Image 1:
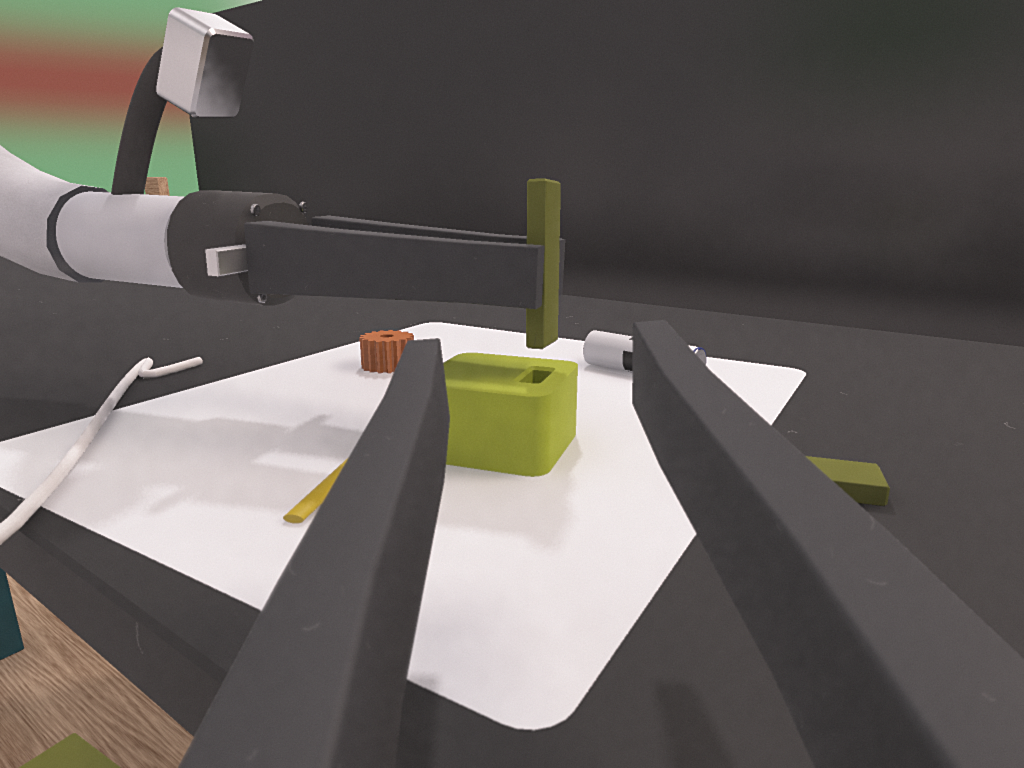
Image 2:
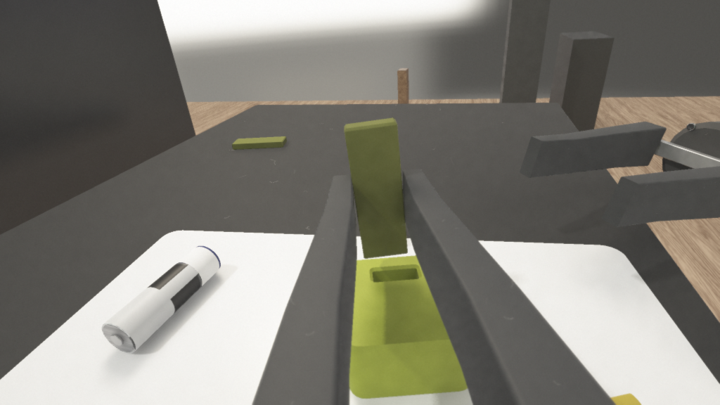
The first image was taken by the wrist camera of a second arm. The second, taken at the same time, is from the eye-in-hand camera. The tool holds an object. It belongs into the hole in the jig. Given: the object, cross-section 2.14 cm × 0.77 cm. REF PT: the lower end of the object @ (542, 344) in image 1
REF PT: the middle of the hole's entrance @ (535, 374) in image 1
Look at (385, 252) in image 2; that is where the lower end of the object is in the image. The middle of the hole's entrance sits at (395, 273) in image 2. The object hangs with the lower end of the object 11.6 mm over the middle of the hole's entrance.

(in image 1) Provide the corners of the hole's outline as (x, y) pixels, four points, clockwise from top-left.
(516, 380), (533, 366), (553, 368), (537, 382)
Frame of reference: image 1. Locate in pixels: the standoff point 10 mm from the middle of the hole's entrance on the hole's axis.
(535, 350)
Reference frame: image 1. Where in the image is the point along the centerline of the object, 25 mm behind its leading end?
(543, 284)
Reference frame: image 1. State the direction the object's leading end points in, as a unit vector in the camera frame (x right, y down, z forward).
[0.00, 0.97, 0.23]
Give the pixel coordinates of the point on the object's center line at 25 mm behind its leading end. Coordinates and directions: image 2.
(380, 208)
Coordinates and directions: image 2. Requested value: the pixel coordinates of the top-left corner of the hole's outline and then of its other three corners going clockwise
(372, 269), (416, 265), (419, 277), (373, 280)
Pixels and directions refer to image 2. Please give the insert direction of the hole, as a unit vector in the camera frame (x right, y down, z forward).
[0.07, 0.88, 0.47]
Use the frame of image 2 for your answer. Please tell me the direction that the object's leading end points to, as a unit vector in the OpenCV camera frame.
[0.13, 0.87, 0.48]
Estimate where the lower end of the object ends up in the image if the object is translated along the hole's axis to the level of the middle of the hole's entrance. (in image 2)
(386, 271)
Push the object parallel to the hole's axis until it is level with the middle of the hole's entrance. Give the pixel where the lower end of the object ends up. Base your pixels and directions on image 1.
(541, 372)
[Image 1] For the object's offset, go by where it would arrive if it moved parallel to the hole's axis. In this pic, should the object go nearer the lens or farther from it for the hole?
Nearer
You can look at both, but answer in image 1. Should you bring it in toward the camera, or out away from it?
In toward the camera
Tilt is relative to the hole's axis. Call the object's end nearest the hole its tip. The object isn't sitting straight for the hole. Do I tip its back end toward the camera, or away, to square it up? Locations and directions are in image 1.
Toward
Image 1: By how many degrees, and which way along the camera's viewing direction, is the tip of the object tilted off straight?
3° toward the camera
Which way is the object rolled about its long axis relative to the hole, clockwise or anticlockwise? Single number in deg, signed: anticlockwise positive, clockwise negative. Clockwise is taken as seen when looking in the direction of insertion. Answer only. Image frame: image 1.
0
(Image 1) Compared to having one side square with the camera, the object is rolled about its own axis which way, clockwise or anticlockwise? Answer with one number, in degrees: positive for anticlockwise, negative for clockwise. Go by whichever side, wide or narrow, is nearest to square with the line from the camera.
-17
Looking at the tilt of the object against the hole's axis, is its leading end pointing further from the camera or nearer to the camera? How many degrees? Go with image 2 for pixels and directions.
1° further
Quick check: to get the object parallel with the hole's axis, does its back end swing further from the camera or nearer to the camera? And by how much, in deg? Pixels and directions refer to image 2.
1° further
